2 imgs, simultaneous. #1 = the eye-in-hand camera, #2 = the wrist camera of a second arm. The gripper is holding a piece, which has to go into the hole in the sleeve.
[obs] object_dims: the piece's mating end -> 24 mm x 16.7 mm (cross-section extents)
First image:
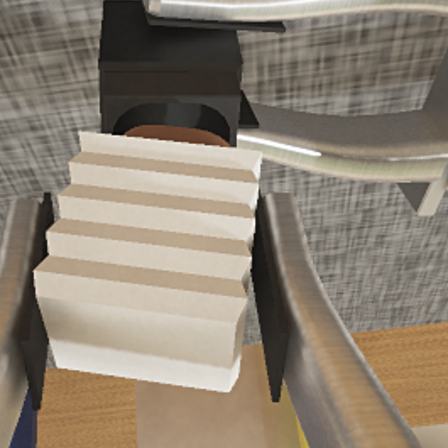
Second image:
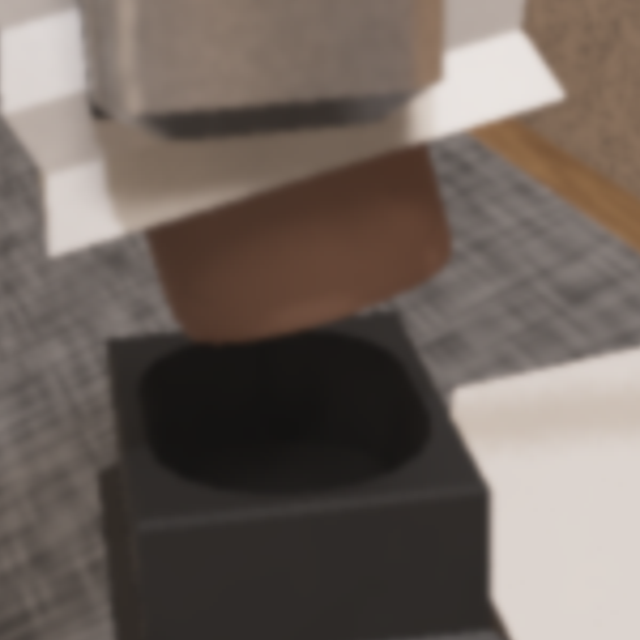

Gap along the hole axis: 8.0 mm
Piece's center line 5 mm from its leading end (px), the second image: (284, 201)
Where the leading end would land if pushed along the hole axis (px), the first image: (175, 129)
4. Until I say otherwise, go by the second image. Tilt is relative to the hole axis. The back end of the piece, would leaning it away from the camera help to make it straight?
No
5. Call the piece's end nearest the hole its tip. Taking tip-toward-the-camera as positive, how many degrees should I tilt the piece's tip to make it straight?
-9 degrees
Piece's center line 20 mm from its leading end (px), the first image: (160, 238)
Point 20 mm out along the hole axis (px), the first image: (175, 201)
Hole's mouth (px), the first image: (171, 137)
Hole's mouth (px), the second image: (281, 403)
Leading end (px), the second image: (308, 282)
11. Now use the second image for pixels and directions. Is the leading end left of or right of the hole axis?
Right
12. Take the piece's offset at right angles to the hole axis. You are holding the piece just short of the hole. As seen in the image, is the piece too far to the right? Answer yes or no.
Yes
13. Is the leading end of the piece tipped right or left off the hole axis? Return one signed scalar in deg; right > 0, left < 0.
13
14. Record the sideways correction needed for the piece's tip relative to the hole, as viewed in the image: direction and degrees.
Left, 13°
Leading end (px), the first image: (176, 153)
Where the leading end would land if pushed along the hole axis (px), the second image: (313, 405)
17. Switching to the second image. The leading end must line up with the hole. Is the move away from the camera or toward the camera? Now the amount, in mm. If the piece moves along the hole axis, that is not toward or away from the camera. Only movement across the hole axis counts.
Away, 0.5 mm
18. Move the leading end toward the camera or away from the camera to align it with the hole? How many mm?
Away, 0.5 mm
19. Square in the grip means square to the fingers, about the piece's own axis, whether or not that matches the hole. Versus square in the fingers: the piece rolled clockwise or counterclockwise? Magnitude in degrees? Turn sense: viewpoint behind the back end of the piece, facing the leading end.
Counterclockwise, 1°
